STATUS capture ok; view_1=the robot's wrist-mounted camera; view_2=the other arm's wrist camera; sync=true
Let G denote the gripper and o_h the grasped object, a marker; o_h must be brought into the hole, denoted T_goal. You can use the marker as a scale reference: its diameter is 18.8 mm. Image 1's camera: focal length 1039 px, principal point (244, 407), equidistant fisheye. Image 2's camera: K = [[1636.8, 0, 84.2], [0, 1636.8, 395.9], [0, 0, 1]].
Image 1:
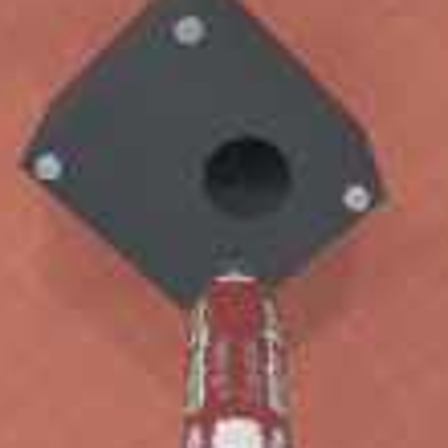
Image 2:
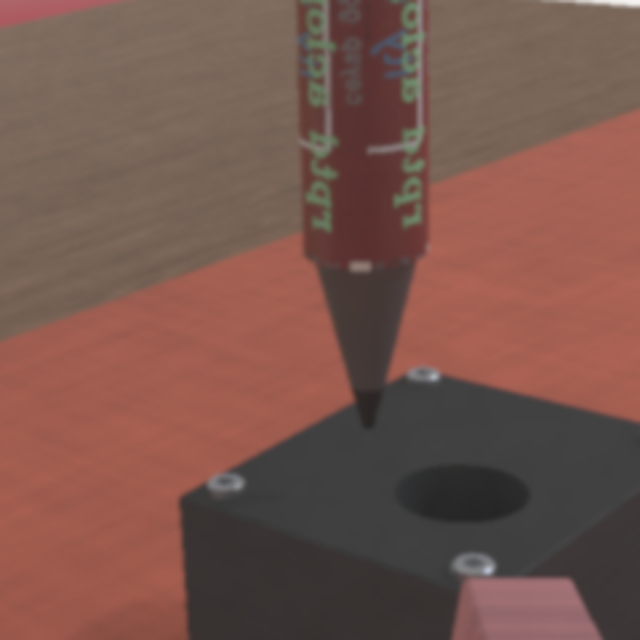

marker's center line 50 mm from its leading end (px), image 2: (363, 114)
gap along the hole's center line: 11 mm
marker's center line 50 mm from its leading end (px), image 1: (235, 369)
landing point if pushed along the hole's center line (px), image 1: (234, 232)
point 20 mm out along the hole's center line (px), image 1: (248, 213)
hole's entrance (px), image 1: (247, 178)
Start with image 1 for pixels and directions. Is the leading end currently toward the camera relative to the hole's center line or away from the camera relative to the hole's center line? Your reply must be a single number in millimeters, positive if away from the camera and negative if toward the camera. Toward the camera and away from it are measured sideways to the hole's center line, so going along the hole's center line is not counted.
14
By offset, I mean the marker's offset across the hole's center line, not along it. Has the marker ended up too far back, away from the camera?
Yes
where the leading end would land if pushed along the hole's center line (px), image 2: (369, 491)
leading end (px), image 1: (234, 253)
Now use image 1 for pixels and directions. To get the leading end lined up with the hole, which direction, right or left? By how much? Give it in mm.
right, 3 mm
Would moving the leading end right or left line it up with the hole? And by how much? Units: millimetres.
right, 3 mm
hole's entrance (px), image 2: (461, 492)
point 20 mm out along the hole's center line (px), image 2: (462, 376)
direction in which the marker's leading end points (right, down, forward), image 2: [0.08, 0.92, 0.38]
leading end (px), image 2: (368, 426)
